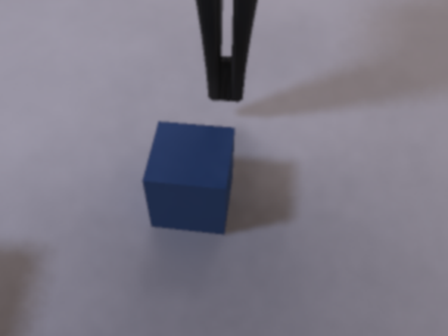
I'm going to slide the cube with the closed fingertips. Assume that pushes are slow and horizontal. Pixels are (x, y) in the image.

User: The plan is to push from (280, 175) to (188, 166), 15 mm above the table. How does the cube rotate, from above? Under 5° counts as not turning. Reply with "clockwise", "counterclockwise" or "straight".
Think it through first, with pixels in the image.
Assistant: In the image, it goes mostly left.
The center of mass is at (191, 178).
The push's line passes above the center of mass.
Pushing left, above the center of mass, turns it counterclockwise.
Answer: counterclockwise
